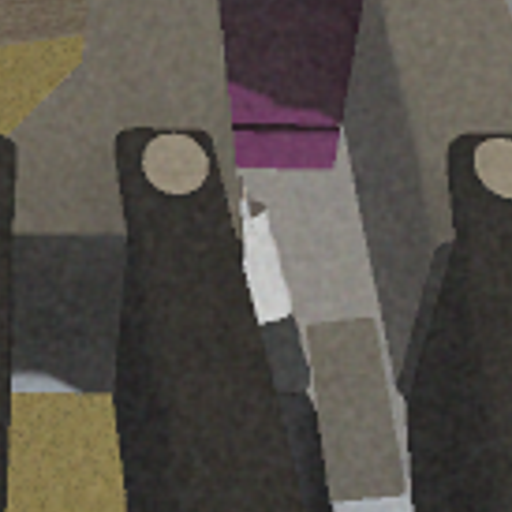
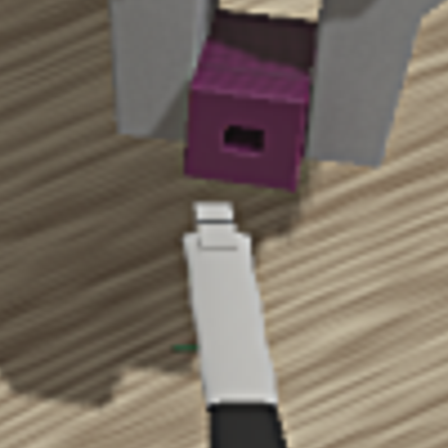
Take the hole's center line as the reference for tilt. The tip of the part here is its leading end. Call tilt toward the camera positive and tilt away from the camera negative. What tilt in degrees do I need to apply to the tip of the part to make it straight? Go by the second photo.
-7°
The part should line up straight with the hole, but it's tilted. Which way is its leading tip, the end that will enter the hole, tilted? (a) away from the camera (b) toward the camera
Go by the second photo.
b
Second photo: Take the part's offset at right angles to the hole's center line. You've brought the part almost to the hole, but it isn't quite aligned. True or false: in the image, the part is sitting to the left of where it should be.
True
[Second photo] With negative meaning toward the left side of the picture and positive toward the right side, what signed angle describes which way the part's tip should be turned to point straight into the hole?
+15°
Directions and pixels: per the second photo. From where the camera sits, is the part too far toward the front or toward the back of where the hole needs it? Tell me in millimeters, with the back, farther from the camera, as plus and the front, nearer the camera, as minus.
+2 mm
